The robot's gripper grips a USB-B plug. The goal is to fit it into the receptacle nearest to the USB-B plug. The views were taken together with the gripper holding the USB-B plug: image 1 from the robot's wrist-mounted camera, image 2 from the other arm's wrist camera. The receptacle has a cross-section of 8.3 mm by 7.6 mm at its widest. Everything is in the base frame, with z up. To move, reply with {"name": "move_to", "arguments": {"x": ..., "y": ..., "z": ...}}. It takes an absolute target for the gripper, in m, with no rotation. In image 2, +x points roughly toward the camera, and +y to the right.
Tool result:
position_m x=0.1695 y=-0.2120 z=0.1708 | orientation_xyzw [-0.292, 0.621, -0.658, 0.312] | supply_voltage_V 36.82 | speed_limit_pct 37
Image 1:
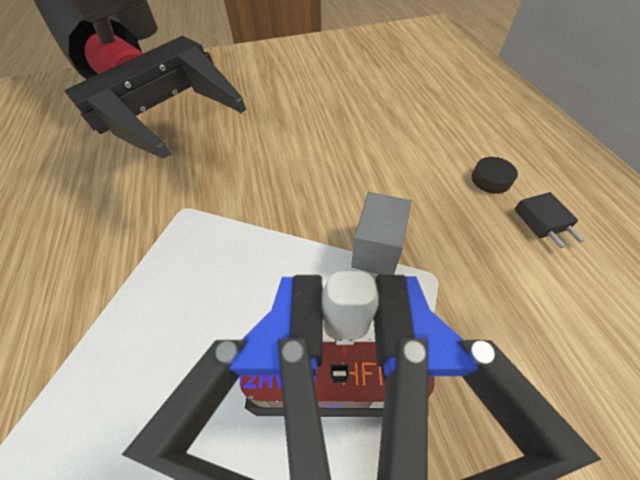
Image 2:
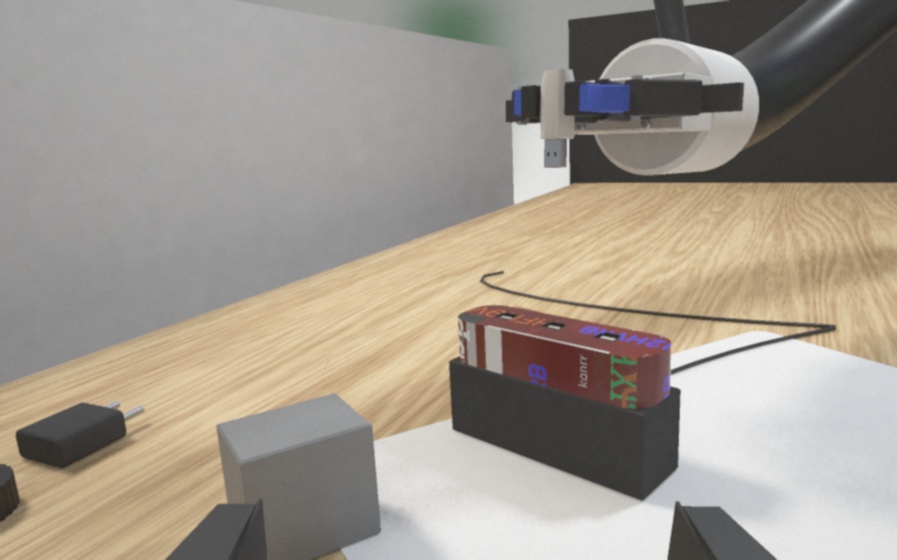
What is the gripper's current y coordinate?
-0.2120 m
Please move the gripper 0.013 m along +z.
{"name": "move_to", "arguments": {"x": 0.1695, "y": -0.2120, "z": 0.1838}}
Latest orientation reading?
[-0.292, 0.621, -0.658, 0.312]
